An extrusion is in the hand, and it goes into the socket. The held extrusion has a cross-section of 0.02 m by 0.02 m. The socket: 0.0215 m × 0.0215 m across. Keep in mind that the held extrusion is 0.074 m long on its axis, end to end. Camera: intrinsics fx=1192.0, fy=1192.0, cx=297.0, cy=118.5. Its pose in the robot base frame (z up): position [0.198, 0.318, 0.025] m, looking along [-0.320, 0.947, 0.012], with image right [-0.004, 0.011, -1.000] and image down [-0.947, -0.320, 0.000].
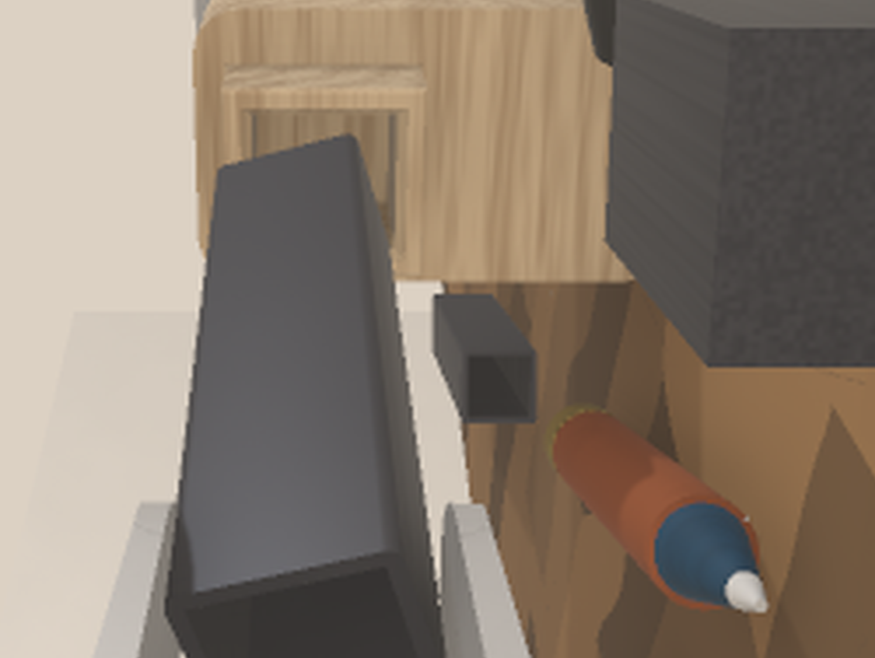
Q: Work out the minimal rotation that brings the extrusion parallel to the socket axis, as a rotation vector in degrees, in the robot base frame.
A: [-1, 0, 7]
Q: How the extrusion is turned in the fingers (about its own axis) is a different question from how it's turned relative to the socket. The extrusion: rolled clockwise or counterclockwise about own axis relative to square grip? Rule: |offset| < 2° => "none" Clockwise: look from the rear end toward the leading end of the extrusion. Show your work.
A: Across its leading end, its midline runs from (235, 229) to (374, 193)
Square in the fingers, that would run from (232, 212) to (376, 211)
So it's rolled about 16° counterclockwise
So: counterclockwise
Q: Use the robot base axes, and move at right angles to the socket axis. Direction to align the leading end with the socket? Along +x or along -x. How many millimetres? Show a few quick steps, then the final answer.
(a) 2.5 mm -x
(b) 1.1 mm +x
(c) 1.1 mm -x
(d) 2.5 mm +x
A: Move right ≈ 2.9 mm, along [0.01, 0.00, -1.00]
Move to the far side ≈ 1.1 mm, along [-1.00, 0.00, -0.01]
x: 2.9 × 0.01 + 1.1 × -1.0 = -1.1 mm
So: c
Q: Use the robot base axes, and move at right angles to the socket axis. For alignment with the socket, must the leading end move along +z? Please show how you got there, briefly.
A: Move right ≈ 2.9 mm, along [0.01, 0.00, -1.00]
Move to the far side ≈ 1.1 mm, along [-1.00, 0.00, -0.01]
z: 2.9 × -1.0 + 1.1 × -0.01 = -2.9 mm
So: no
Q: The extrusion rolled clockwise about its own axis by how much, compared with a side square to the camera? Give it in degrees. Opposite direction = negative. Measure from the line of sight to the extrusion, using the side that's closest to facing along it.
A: -15
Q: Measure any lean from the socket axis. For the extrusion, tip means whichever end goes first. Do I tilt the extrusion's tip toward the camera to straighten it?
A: No.
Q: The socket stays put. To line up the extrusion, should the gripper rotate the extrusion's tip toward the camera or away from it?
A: Rotate the tip 7° away from the camera.
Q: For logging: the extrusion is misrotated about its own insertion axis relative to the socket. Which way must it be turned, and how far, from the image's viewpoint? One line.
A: clockwise 16 degrees
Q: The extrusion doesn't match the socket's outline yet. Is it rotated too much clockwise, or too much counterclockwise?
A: It's rotated too much counterclockwise.
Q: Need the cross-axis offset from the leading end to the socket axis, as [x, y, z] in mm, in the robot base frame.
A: [-1.1, 0.0, -2.9]
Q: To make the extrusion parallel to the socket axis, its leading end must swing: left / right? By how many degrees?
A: right, 1°
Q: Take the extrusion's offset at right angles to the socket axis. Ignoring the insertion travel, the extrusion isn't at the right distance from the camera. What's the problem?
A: It's too close to the camera.
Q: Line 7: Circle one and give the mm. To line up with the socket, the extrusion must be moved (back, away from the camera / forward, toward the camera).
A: Back, away from the camera, 1.1 mm
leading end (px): (304, 211)
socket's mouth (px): (324, 186)
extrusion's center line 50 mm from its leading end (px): (308, 459)
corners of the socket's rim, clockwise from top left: (250, 117), (398, 117), (394, 252), (252, 252)
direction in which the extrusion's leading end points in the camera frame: [0.00, -0.43, 0.90]
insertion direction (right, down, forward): [0.01, -0.32, 0.95]
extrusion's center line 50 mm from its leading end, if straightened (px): (301, 410)
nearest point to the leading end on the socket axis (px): (325, 219)
